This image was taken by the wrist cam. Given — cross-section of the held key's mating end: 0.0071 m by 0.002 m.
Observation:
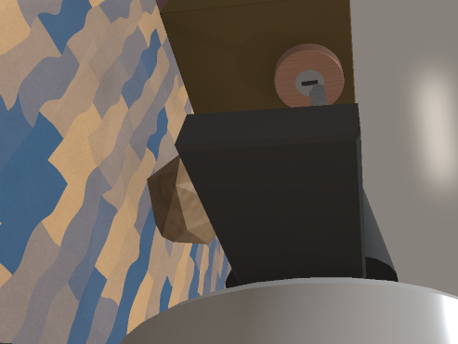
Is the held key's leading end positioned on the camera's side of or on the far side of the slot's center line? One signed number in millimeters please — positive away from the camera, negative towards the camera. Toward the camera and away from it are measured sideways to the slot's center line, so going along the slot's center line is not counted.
-0.3

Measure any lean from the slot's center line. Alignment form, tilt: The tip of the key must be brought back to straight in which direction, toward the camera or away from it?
The tip must be brought back 8° toward the camera.

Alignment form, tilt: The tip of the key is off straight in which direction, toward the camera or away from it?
The tip is off straight by 8° away from the camera.
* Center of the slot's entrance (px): (309, 83)
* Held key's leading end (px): (316, 86)
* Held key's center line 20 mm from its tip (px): (318, 103)
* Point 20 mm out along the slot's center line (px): (312, 106)
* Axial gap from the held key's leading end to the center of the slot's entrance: 3.8 mm
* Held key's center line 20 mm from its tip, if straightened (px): (319, 109)
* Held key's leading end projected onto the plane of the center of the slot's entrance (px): (315, 81)
